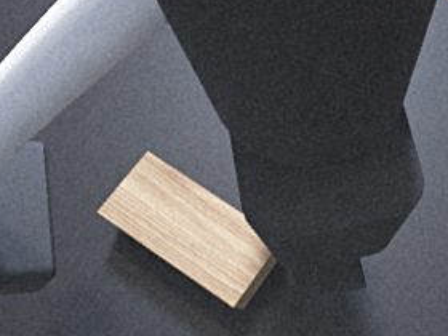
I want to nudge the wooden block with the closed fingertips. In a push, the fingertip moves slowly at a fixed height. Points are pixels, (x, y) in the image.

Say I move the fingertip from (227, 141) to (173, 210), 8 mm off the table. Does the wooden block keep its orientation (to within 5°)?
No
